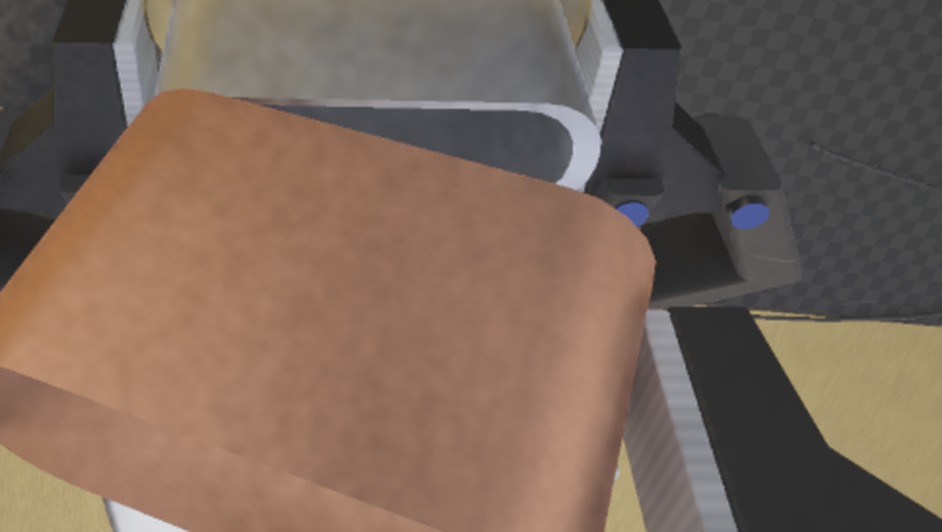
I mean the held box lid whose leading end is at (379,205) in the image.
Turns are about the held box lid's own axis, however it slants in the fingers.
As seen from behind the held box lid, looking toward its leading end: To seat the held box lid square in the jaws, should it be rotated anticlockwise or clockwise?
Clockwise
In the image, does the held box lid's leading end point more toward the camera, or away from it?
Away
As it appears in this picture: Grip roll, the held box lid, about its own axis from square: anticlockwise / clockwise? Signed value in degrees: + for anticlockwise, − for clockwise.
+3.2
